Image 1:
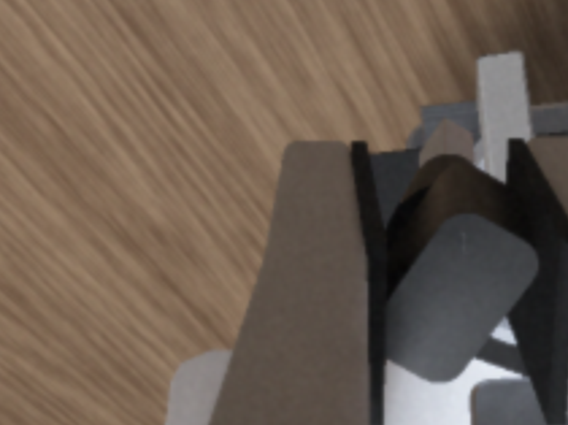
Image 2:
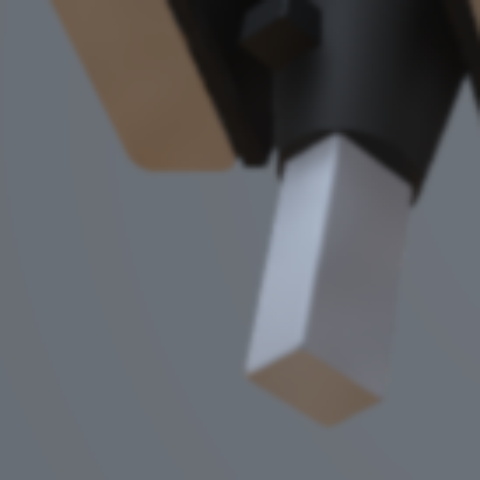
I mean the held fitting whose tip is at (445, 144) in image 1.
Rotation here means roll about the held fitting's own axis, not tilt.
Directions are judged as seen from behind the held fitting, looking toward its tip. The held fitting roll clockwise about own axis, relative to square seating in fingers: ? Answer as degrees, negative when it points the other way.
30
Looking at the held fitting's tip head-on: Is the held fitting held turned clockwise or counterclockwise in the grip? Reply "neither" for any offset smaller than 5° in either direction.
counterclockwise
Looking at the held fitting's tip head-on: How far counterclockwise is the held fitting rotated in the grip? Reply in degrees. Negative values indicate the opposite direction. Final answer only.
30
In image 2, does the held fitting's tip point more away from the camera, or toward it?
toward
